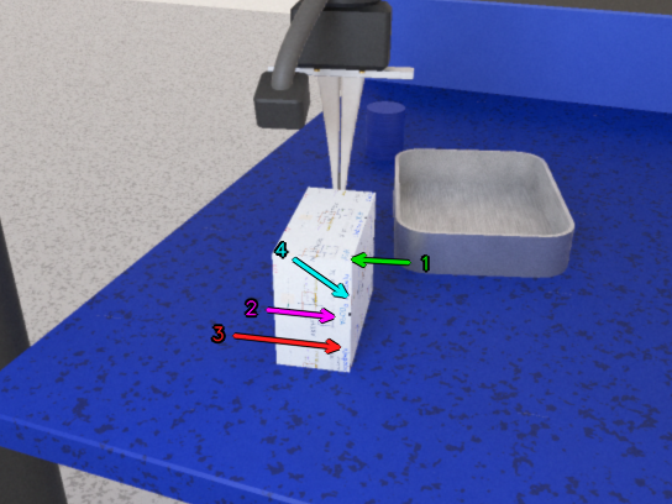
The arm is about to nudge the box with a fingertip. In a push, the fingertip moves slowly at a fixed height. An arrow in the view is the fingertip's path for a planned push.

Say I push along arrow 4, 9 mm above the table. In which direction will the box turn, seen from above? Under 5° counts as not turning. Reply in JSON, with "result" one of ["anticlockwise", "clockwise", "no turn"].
{"result": "clockwise"}
